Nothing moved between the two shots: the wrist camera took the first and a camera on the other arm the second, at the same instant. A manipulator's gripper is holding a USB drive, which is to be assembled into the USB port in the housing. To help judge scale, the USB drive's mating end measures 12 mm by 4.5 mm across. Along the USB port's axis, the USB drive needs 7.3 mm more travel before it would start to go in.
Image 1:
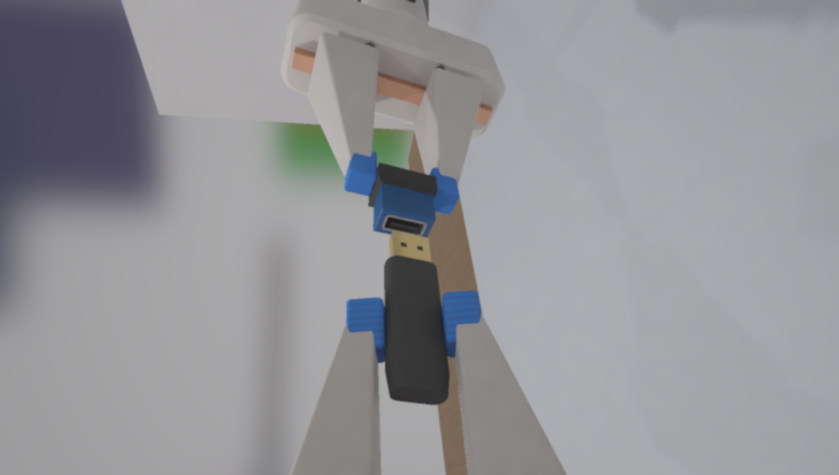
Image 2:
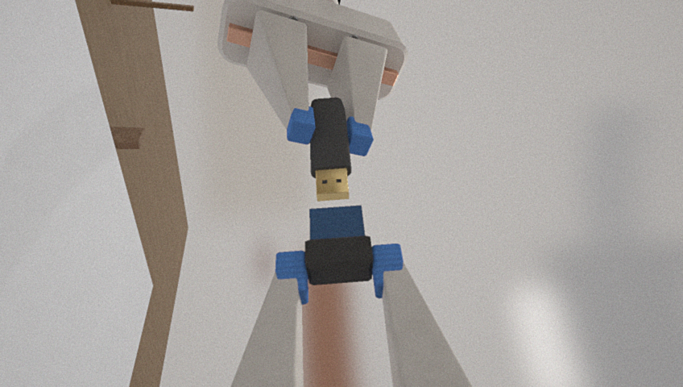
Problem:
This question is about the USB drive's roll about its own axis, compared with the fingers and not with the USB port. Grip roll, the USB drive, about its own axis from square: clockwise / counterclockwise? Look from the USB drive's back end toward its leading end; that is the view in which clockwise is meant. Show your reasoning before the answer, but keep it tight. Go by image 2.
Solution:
Across its leading end, its midline runs from (316, 198) to (349, 195)
Square in the fingers, that would run from (317, 194) to (348, 199)
So it's rolled about 22° clockwise
So: clockwise

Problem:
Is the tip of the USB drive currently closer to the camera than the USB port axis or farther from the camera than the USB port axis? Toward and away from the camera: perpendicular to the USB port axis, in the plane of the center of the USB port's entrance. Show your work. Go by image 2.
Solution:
Image 2: leading end at (332, 196), USB port at (336, 215)
Image 1: leading end at (408, 238), USB port at (404, 226)
Let g be the gap along the axis, d the offset away from image 2's camera, and s the offset to the right in image 2
s ≈ -0.7 mm
In image 2 it looks 6.7 mm out along the axis: 0.81 g - 0.58 d = 6.7
In image 1 it looks 4.1 mm out along the axis: 0.67 g + 0.69 d - 0.26 s = 4.1
Solving: g = 7.3 mm, d = -1.4 mm
So: closer

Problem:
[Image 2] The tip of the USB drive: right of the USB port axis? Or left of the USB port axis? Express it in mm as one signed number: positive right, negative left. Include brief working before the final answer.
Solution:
Leading end at (332, 196), USB port at (336, 215)
Gap along the axis ≈ 7.3 mm
Pushed straight in, it lands at (333, 213)
Its miss has a component of 1.9 px left
Scale that way ≈ 2.78 px/mm
Offset = 1.9 / 2.78 = 0.7 mm
So: -0.7
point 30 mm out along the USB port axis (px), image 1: (408, 296)
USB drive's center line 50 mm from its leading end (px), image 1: (418, 381)
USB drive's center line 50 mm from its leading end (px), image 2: (327, 109)
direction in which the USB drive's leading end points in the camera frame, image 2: [0.07, 0.77, -0.63]
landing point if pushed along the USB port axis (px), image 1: (407, 223)
